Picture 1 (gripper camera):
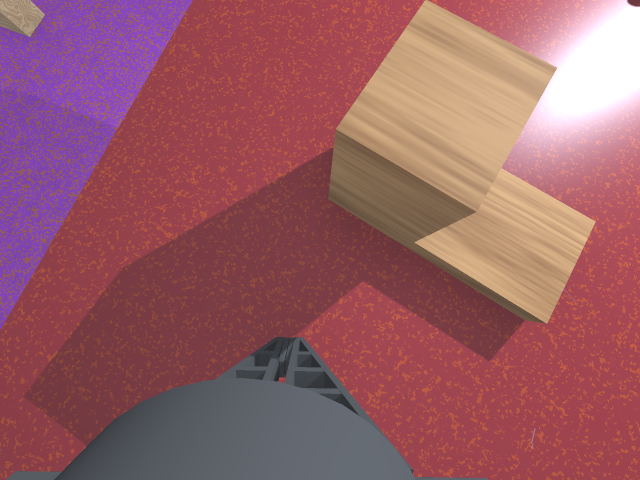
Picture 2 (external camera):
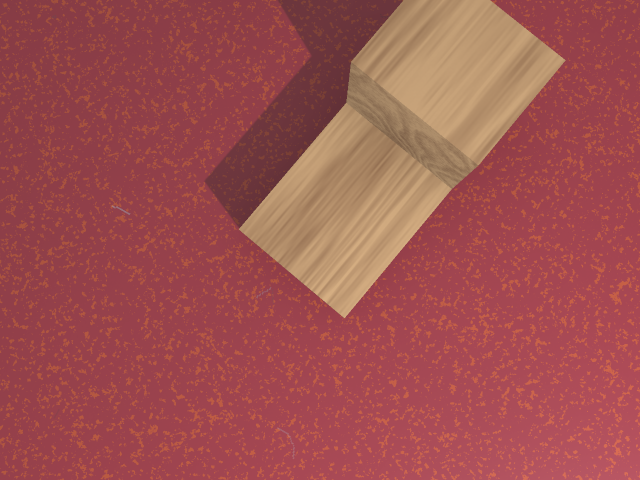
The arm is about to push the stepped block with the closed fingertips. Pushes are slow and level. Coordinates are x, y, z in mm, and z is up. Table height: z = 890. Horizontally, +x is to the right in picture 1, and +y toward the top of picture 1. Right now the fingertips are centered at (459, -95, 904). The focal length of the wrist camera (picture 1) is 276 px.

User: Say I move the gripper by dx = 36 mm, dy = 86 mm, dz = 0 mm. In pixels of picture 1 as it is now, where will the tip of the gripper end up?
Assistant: (365, 165)

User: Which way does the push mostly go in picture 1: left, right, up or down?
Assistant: up

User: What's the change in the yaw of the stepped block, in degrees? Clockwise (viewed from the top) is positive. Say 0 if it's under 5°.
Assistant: 10
